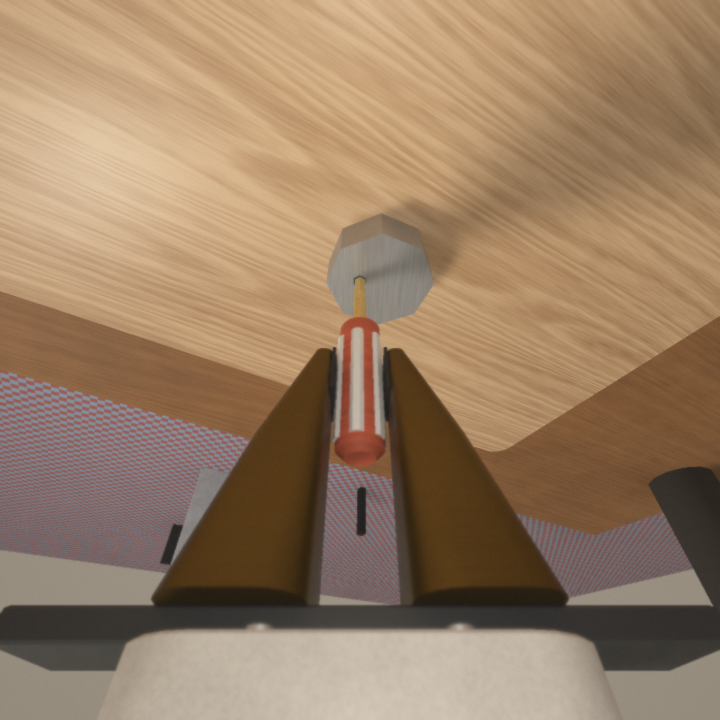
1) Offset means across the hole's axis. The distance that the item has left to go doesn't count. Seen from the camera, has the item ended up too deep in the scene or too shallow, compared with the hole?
Too shallow
